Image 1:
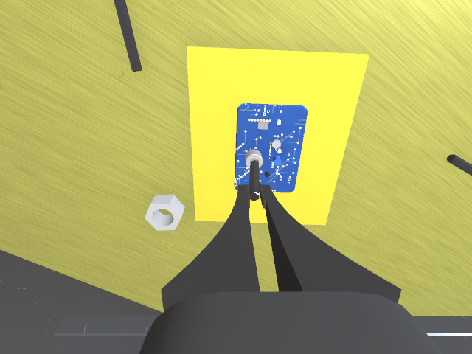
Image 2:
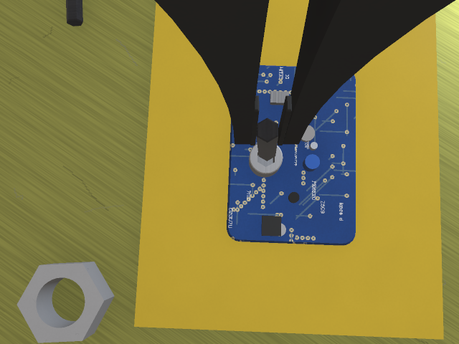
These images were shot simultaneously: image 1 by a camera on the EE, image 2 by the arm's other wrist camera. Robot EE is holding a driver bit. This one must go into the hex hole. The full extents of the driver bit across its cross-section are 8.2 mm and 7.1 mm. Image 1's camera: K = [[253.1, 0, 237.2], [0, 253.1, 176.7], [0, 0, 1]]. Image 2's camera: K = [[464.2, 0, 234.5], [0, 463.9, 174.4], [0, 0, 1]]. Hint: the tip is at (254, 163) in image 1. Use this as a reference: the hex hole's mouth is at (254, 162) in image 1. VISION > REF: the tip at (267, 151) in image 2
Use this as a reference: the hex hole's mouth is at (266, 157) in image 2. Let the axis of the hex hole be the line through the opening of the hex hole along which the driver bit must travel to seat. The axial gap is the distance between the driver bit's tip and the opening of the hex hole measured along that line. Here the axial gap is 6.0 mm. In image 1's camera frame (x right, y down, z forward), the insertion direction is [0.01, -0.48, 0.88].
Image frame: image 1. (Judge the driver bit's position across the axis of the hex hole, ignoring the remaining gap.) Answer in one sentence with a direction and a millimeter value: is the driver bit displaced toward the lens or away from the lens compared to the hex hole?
It is displaced 1.2 mm toward the lens.
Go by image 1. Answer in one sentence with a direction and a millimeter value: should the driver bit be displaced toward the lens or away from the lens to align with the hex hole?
It should be displaced 1.2 mm away from the lens.
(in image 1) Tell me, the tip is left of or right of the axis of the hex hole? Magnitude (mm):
Right, 0.2 mm
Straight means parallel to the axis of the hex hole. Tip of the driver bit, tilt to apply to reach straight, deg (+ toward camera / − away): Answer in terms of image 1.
-2.0°
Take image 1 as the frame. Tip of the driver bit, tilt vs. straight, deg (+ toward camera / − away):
2.0°
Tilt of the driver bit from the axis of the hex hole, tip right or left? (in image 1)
Right
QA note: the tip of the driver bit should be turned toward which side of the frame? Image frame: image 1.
Left
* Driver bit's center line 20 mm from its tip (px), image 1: (254, 176)
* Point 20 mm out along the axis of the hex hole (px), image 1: (255, 173)
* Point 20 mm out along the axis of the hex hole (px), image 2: (269, 147)
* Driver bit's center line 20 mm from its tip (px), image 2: (267, 143)
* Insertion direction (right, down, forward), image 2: [0.01, 0.14, 0.99]
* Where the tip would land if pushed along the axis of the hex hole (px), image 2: (266, 154)
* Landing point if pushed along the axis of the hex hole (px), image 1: (254, 160)
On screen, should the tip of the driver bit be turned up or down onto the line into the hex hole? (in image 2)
down
